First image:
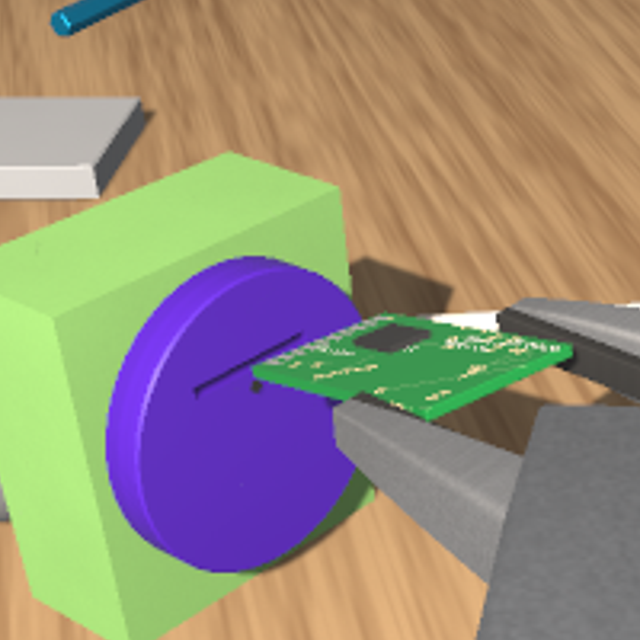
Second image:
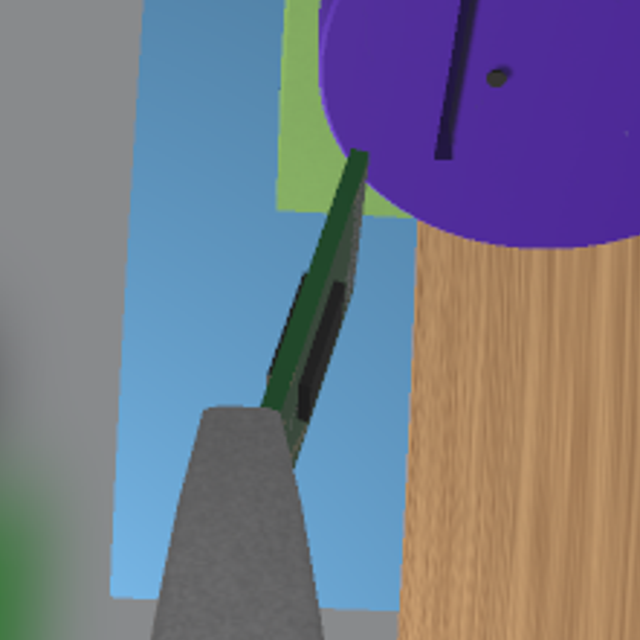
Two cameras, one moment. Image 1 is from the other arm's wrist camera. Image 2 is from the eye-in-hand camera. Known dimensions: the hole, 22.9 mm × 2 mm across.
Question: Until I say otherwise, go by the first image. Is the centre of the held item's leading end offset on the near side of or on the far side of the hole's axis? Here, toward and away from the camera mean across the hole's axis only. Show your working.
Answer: The first image: tip at [320, 344], hole at [251, 364]
The second image: tip at [353, 223], hole at [458, 74]
Let g be the gap along the axis, d the offset away from the first image's camera, and s the offset downward in the first image
s ≈ -6.5 mm
In the first image it looks 7.8 mm out along the axis: 0.72 g + 0.69 d + 0.01 s = 7.8
In the second image it looks 12.1 mm out along the axis: 0.62 g - 0.47 d + 0.62 s = 12.1
Solving: g = 19.4 mm, d = -8.8 mm
Final answer: Near side

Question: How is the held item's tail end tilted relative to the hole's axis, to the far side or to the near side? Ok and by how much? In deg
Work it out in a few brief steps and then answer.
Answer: If it were straight, the held item would be seen about 48° from end-on
It's seen about 29° from end-on
Its tail end leans 48 - 29 = 19° to the near side, so its tip points to the far side
Final answer: Near side, 19°

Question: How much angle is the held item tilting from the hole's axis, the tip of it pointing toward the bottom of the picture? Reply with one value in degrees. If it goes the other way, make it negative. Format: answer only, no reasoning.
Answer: 4

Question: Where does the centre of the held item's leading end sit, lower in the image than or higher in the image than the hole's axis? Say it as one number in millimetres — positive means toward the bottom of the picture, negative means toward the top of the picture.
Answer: -6.5

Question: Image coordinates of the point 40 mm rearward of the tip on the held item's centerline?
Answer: [478, 377]

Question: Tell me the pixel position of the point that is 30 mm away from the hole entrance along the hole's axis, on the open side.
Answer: [395, 423]

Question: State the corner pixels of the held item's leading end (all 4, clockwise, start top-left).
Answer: [250, 366], [384, 312], [387, 322], [254, 377]

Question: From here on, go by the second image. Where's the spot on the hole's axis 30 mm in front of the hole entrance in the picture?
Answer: [484, 300]

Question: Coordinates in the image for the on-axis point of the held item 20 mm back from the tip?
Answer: [286, 418]

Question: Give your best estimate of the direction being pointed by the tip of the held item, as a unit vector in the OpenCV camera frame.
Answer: [0.31, -0.87, 0.39]

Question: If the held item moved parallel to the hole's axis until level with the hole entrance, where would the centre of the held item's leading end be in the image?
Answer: [349, 87]

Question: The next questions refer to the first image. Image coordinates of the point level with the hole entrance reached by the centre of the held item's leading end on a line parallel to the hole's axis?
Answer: [228, 307]
